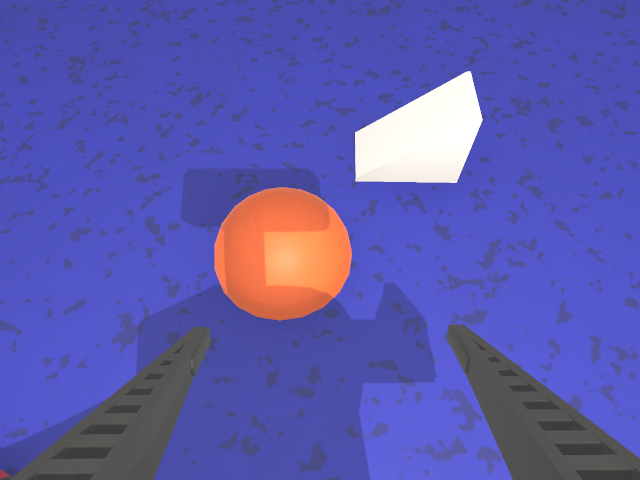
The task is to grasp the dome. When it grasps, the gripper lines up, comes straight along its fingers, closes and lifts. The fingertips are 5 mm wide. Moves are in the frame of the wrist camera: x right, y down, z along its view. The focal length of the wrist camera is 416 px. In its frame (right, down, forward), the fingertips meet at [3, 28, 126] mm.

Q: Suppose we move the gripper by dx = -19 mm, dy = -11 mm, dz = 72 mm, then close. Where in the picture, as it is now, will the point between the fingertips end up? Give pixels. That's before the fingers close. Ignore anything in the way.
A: [286, 276]

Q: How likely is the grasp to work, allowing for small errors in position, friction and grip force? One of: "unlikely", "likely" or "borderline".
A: borderline

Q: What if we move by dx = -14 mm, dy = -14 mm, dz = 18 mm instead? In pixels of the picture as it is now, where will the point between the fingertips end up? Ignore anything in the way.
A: [286, 280]

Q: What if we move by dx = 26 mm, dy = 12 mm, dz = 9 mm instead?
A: [408, 362]

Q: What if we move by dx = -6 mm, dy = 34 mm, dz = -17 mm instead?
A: [306, 475]

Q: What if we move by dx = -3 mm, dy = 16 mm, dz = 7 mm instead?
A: [317, 377]
